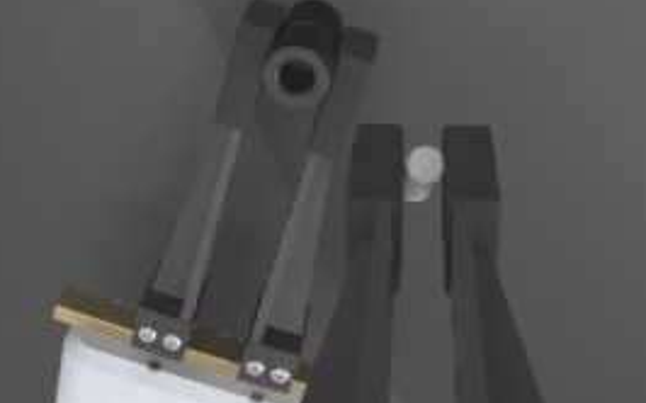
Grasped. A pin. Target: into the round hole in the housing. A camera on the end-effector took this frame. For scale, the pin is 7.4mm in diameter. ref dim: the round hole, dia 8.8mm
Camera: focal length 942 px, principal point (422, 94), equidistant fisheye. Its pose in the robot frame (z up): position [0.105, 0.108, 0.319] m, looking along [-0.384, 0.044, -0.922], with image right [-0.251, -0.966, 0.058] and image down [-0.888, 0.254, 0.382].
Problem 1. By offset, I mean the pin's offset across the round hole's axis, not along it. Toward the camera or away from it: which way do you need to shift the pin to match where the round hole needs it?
Toward
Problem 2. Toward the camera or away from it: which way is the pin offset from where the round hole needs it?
Away
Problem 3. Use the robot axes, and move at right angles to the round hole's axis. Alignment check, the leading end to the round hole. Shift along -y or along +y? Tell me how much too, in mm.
24.0 mm +y
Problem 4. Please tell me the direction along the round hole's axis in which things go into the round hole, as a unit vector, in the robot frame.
[-0.02, -0.06, -1.00]
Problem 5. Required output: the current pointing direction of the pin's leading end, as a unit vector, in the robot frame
[-0.54, 0.16, -0.83]
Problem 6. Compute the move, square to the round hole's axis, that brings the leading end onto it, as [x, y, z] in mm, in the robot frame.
[23.8, 24.0, -1.8]
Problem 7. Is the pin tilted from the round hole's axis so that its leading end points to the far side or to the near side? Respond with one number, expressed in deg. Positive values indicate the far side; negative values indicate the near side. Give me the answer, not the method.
+34.2
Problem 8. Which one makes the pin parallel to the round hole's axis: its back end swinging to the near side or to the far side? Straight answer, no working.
Far side
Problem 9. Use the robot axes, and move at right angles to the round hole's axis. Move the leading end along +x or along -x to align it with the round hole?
+x
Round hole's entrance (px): (295, 78)
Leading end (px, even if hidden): (414, 186)
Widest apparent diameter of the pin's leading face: 28 px
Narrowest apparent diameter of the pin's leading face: 27 px
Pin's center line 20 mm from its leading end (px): (419, 175)
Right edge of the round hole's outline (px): (313, 81)
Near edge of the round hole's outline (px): (297, 61)
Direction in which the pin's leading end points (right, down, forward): [-0.07, 0.20, 0.98]
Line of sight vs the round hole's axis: 22.7°
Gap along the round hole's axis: 23.7 mm
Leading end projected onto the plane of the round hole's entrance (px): (414, 141)
